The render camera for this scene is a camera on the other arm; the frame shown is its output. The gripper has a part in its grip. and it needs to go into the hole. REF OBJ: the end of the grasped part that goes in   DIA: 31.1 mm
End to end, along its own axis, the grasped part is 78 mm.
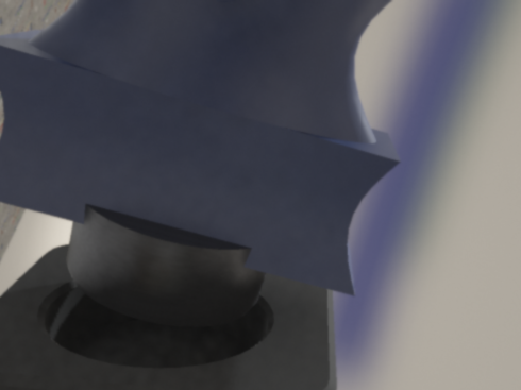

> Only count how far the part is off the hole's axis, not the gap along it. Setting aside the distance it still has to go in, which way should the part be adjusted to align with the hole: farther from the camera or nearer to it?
Nearer
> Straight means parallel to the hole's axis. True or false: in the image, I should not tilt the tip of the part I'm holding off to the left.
True
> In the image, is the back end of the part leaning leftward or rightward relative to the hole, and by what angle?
Rightward, 9°
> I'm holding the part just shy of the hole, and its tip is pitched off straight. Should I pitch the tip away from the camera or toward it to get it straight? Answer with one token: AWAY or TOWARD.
TOWARD
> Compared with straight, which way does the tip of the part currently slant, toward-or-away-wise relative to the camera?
Away from the camera
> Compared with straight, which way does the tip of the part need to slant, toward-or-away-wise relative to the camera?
Toward the camera
